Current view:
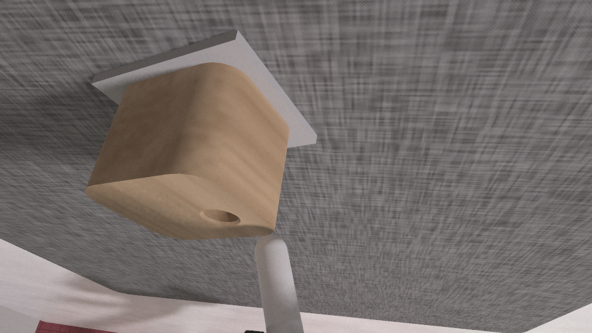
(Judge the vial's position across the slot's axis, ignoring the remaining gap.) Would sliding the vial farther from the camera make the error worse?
Yes
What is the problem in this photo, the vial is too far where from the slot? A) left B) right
B
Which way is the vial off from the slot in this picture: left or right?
right
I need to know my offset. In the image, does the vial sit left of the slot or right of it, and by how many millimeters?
Right of it, 13.4 mm
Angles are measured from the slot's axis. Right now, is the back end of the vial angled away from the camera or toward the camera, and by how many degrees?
Toward the camera, 6 degrees
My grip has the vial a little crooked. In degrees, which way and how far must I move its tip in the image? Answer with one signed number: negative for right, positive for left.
-17°
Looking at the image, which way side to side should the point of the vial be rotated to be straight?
Right
